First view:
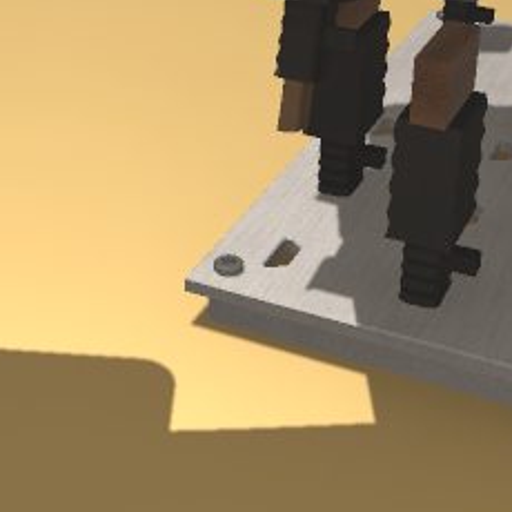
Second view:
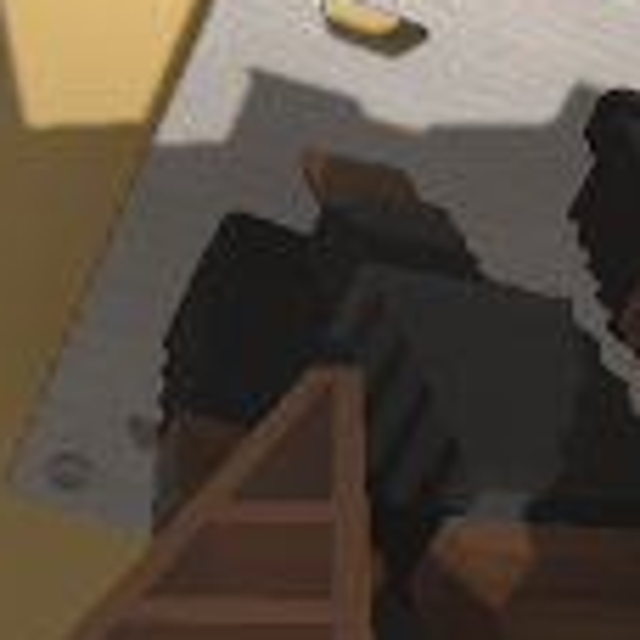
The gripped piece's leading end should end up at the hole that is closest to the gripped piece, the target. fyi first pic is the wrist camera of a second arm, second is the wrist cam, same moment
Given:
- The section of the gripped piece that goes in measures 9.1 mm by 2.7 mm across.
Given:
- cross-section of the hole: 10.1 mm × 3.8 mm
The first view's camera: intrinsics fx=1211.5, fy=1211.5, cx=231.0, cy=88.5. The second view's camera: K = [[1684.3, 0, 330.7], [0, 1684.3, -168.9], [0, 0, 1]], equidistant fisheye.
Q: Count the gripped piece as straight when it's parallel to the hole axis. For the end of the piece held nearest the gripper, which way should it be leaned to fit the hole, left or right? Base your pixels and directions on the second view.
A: left

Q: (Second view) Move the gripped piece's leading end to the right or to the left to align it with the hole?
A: right

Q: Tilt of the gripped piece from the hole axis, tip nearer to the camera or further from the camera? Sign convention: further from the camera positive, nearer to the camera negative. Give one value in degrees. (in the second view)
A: -8

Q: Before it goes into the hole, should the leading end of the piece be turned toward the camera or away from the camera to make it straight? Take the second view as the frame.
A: away

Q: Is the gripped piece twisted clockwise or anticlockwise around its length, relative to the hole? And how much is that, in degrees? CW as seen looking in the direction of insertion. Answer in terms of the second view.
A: 1 degree anticlockwise
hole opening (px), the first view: (284, 253)
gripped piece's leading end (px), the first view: (294, 128)
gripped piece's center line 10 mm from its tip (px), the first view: (303, 67)
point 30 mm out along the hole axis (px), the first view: (290, 93)
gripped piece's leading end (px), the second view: (345, 171)
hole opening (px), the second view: (370, 29)
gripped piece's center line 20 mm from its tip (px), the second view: (431, 332)
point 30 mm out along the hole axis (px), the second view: (398, 190)
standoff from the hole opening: 25.5 mm
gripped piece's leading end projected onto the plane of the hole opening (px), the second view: (329, 38)
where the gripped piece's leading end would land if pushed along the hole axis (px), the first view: (288, 264)

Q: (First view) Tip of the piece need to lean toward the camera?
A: No

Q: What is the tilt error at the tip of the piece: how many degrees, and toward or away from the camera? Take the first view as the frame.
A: 14° toward the camera

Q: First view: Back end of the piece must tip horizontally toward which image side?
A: Left

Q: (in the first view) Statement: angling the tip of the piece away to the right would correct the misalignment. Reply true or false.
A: true
